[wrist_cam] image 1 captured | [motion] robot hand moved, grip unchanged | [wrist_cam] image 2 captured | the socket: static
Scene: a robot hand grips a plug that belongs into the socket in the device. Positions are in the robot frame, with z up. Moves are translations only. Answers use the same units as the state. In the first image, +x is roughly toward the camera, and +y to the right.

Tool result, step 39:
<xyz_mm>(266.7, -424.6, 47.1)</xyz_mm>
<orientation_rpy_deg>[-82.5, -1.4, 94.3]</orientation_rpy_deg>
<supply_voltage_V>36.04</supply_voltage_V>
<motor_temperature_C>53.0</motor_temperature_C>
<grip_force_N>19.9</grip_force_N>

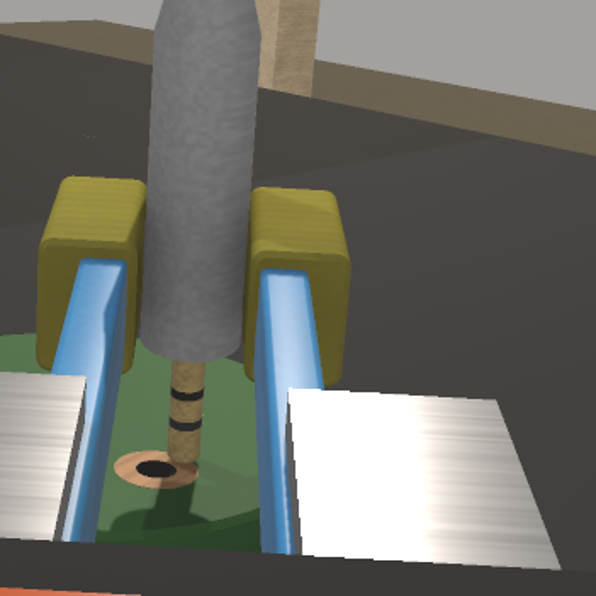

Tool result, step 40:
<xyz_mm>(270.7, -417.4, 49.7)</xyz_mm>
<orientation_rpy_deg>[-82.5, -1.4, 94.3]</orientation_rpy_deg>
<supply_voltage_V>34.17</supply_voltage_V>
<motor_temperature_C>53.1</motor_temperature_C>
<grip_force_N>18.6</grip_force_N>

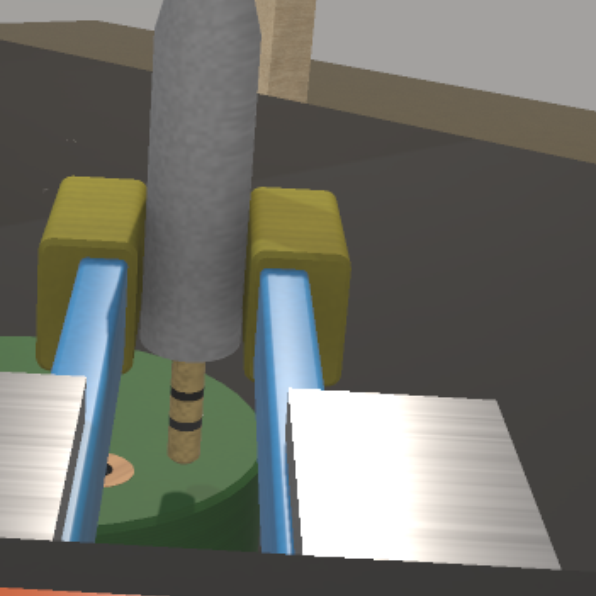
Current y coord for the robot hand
-417.4
